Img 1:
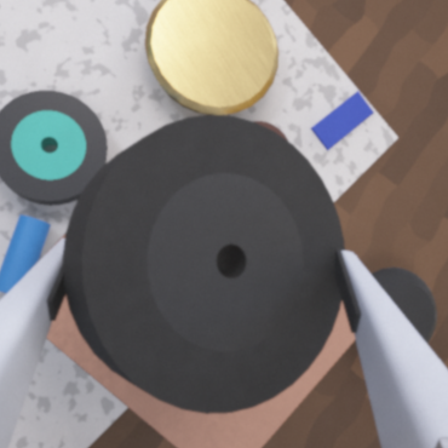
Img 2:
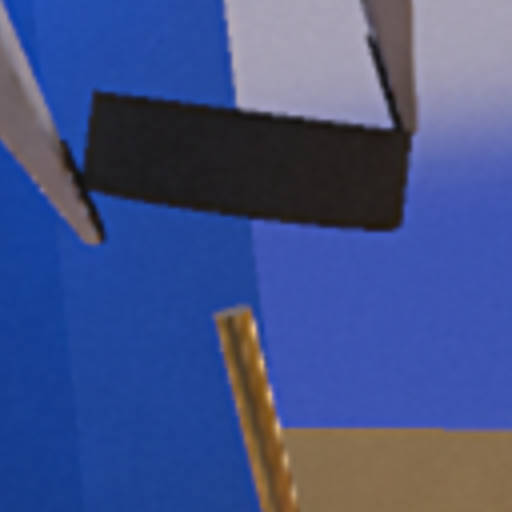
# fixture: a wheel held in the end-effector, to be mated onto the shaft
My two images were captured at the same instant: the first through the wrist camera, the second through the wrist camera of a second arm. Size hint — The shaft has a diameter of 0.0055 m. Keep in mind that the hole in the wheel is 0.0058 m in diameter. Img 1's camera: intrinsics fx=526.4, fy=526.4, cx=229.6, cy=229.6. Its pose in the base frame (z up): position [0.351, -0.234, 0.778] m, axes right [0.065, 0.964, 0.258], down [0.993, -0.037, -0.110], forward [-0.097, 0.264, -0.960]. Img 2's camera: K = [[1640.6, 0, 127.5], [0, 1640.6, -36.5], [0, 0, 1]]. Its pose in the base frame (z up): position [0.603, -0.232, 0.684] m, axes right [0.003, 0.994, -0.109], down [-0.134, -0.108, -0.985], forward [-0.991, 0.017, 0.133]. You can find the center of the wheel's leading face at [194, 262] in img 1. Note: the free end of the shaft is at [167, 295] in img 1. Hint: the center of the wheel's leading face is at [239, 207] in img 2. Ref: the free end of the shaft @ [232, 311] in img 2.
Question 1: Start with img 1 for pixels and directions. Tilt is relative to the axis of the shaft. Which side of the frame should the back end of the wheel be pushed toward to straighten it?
Left
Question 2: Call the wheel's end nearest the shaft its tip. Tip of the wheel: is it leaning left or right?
Left.
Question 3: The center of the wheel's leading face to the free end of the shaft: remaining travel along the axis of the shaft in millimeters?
13 mm
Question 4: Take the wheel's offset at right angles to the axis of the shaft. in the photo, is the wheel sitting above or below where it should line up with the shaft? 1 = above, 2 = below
1
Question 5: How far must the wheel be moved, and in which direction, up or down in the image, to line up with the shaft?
8 mm down
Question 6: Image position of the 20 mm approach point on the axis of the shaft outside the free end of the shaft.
[169, 311]
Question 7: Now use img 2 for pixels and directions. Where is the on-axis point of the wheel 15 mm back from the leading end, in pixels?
[251, 110]
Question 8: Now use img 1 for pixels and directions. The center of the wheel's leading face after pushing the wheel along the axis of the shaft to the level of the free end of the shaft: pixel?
[189, 256]
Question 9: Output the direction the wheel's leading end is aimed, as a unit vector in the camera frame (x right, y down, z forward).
[-0.48, 0.06, 0.87]
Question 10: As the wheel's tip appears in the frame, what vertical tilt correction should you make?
Tip tilted up
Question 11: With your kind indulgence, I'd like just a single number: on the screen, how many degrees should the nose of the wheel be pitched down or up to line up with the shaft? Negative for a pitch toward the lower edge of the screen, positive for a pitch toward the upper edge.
+5°
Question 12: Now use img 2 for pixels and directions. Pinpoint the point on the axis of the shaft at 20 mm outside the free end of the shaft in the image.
[200, 181]
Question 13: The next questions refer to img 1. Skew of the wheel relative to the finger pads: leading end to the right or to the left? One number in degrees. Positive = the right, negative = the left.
-26
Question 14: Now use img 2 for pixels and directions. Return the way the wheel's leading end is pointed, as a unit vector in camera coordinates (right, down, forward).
[-0.13, 0.99, -0.08]
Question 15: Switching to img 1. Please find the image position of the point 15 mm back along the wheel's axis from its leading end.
[231, 261]
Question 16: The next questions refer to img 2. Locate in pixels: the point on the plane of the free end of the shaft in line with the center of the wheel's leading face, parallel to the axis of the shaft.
[260, 292]
